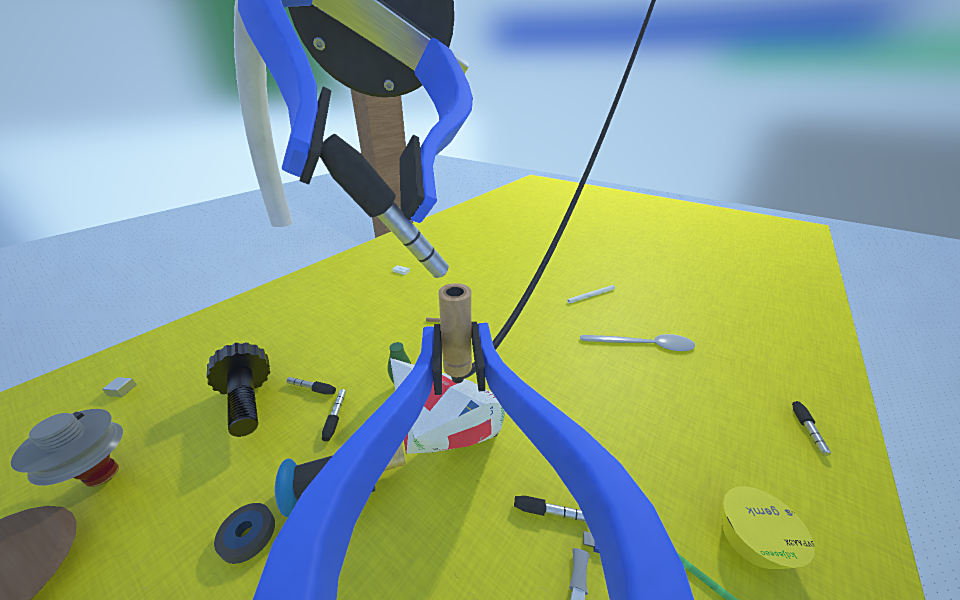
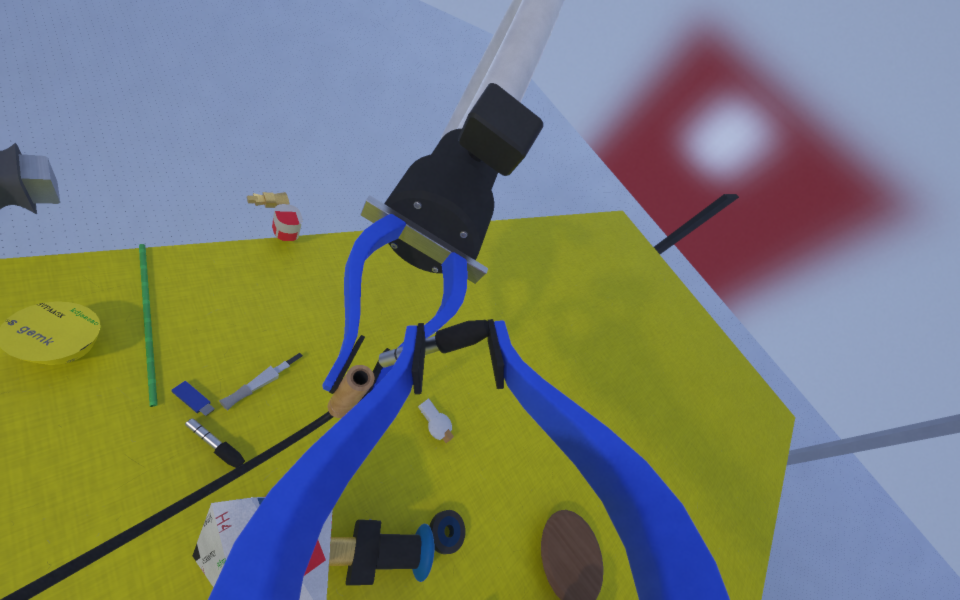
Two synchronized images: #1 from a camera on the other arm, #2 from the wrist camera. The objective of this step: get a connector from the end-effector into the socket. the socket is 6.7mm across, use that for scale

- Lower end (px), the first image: (442, 272)
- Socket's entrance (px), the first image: (454, 291)
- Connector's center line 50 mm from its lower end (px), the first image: (327, 143)
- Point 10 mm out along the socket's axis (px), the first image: (454, 267)
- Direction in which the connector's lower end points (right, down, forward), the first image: [0.51, 0.58, 0.63]
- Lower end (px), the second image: (381, 360)
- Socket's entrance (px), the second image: (360, 377)
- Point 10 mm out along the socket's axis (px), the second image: (367, 368)
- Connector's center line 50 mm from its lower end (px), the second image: (486, 327)
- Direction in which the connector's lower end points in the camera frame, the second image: [-0.89, 0.31, 0.33]
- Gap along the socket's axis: 11.4 mm
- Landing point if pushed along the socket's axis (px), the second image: (373, 371)
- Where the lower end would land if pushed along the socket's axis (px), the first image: (444, 300)
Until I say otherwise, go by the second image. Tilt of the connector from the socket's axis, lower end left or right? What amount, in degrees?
Left, 33°
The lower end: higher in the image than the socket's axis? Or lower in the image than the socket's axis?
Higher
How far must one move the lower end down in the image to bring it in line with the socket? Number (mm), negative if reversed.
+4.4
